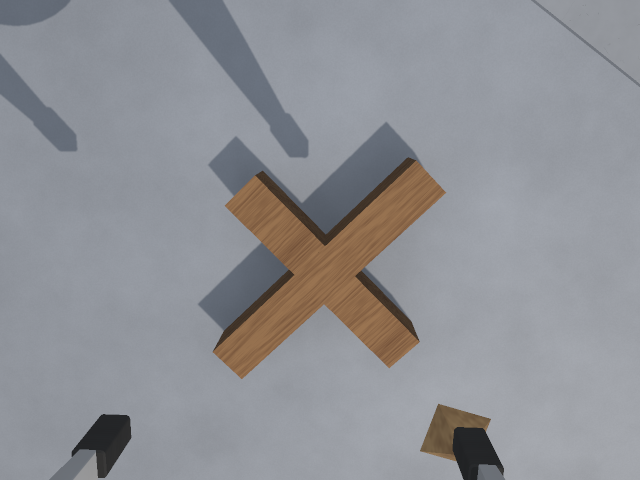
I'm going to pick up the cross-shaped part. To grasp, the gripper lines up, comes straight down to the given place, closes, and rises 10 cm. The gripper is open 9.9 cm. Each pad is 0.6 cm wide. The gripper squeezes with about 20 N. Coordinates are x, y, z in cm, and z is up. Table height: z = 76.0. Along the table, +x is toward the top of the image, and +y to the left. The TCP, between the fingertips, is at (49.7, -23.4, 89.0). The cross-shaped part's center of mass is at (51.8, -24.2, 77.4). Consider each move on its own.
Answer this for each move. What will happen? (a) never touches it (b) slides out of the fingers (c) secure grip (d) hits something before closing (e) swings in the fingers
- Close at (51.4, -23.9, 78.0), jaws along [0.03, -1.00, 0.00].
c
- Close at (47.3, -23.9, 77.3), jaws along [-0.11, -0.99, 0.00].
d
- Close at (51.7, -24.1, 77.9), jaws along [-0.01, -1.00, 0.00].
c
